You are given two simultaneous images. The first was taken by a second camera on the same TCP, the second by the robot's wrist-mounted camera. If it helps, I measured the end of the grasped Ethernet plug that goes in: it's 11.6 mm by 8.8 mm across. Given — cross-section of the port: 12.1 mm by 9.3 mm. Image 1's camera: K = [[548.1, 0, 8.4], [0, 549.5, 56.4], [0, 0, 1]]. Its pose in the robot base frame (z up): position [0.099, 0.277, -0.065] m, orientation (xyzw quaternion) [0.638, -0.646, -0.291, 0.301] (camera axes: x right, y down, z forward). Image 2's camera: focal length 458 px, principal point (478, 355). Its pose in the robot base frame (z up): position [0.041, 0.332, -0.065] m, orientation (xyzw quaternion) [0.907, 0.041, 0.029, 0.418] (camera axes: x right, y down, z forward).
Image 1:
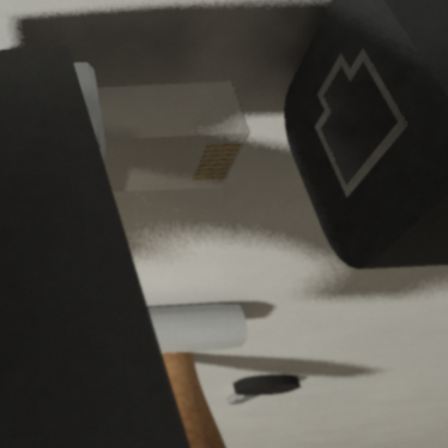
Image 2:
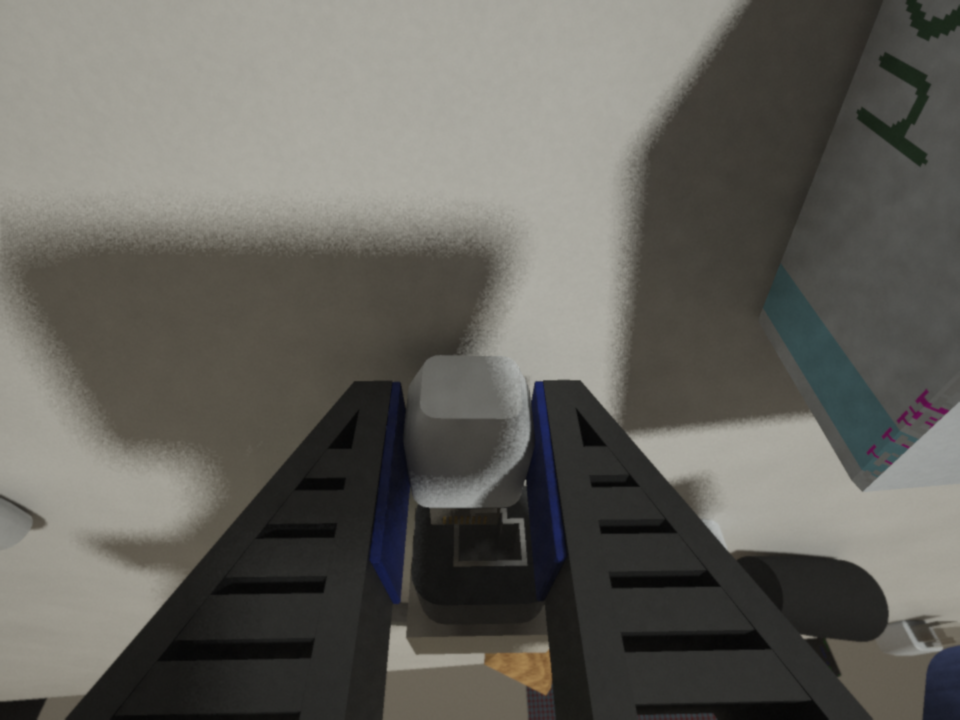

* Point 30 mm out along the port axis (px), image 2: (496, 471)
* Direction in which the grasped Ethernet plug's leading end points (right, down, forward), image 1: [1.00, -0.05, -0.03]
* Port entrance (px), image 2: (489, 541)
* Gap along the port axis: 10.9 mm
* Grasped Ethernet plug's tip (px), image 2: (464, 506)
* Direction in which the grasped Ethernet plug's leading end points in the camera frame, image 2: [-0.04, 0.65, 0.76]
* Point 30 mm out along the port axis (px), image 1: (59, 144)
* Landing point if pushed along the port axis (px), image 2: (464, 528)
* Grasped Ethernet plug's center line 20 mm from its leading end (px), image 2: (467, 452)
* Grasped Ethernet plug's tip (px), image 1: (228, 136)
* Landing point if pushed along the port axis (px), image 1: (328, 129)

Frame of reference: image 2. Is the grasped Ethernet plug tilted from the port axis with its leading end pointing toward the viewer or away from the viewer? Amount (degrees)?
0°

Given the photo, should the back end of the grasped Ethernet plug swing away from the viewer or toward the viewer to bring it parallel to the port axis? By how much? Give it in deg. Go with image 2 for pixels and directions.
0°
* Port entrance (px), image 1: (355, 125)

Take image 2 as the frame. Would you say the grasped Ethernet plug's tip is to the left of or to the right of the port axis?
Left

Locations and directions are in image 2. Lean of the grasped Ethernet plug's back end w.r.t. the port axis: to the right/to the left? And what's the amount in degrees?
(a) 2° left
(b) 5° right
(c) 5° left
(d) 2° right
d

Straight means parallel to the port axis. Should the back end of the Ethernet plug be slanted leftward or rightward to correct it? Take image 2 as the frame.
It should be slanted leftward.

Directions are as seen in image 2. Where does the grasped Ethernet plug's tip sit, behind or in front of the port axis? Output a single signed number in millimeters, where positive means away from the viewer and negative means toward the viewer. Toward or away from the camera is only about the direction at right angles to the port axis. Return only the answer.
+2.4

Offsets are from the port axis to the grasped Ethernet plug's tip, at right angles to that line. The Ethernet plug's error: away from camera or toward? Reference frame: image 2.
Away from the camera.

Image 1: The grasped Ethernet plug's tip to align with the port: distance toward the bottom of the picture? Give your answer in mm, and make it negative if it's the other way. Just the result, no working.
-0.2

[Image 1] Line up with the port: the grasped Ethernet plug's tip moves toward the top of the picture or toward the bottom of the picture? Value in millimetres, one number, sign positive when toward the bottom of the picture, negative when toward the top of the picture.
-0.2

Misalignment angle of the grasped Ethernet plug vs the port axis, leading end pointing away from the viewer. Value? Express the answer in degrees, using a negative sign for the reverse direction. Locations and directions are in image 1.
+1

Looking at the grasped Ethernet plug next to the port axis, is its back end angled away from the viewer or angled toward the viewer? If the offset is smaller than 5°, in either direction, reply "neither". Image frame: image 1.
neither
